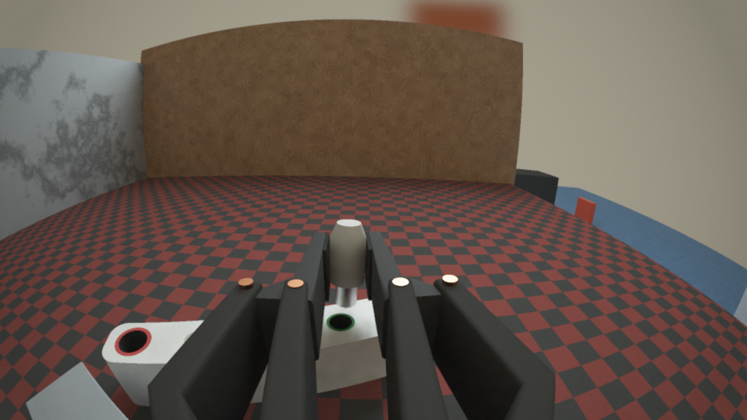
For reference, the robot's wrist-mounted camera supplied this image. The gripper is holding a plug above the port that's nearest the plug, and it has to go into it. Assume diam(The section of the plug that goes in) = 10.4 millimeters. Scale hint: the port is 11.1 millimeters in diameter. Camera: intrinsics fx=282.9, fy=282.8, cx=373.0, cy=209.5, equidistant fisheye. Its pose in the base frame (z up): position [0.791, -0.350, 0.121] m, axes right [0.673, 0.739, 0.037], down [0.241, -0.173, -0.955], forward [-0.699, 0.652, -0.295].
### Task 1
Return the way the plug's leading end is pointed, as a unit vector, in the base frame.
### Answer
[0.02, -0.06, -1.00]
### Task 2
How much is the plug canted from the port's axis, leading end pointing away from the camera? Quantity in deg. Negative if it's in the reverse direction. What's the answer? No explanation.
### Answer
-3
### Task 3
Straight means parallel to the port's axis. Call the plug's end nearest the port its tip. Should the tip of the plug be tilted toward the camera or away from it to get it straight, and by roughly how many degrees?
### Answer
Away from the camera, 3°
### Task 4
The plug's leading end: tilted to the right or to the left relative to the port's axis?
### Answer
left
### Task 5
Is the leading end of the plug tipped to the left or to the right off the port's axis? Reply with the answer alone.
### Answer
left
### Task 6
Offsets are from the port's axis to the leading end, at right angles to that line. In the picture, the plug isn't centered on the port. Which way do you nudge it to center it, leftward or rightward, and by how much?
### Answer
Leftward, 3 mm
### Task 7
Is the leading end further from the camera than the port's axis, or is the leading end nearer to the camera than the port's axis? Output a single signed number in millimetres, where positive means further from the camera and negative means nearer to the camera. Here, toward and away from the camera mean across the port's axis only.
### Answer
8
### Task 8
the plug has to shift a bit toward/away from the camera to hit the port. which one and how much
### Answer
toward, 8 mm
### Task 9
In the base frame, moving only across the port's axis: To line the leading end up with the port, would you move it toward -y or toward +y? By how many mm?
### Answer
-y, 7 mm
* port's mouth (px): x=340, y=321
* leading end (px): x=345, y=304
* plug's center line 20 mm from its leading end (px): x=347, y=268
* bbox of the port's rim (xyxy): [329, 314, 352, 329]
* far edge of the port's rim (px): x=340, y=314
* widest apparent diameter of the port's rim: 23 px
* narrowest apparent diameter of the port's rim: 14 px
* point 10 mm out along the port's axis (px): x=340, y=305
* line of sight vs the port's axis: 50°
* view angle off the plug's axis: 57°
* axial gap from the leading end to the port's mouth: 5 mm
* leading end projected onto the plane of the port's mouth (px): x=346, y=311
